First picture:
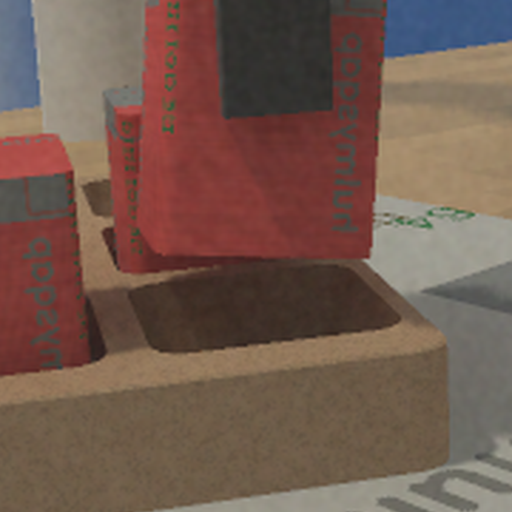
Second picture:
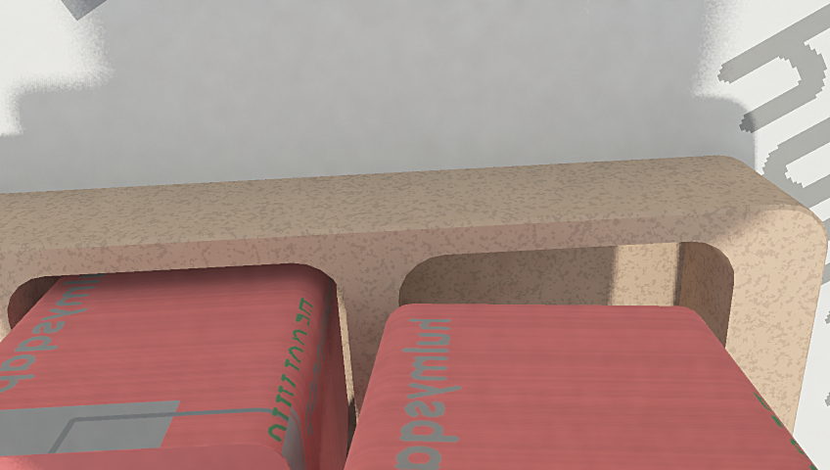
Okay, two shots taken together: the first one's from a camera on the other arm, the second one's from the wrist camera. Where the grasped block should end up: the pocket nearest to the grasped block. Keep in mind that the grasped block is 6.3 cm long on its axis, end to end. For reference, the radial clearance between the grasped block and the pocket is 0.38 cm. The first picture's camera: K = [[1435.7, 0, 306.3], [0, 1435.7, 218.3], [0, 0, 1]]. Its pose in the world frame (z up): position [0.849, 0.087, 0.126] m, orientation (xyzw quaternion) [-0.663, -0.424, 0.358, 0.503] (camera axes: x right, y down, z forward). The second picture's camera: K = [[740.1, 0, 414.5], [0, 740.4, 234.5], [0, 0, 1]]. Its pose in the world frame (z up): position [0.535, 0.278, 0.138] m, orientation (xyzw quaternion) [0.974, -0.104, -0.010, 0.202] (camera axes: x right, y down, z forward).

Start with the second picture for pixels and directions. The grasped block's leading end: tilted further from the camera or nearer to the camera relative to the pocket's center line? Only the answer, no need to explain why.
Further
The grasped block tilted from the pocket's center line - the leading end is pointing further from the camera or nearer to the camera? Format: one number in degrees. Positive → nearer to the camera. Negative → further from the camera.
-8.5
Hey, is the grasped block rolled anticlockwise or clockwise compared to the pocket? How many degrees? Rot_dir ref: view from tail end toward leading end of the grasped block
Clockwise, 1.4 deg
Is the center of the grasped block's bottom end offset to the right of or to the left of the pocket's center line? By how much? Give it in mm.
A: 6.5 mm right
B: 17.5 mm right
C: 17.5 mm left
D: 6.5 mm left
D
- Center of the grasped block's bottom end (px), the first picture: (248, 241)
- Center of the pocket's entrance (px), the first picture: (258, 305)
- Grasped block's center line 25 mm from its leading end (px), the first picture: (254, 135)
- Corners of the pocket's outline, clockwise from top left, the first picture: (123, 286), (344, 261), (411, 326), (154, 357)
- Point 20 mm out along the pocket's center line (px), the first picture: (253, 221)
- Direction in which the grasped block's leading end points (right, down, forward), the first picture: [-0.06, 0.99, 0.12]
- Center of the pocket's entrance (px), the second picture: (562, 392)
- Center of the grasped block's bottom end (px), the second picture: (539, 445)
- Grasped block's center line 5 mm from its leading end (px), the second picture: (542, 463)
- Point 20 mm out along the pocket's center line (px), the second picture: (589, 468)
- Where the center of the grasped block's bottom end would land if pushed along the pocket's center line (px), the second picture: (525, 395)
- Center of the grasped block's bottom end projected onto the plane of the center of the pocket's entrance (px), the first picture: (252, 297)
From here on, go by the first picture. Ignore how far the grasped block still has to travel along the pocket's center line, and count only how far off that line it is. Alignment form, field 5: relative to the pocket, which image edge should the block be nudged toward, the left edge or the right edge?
Right edge
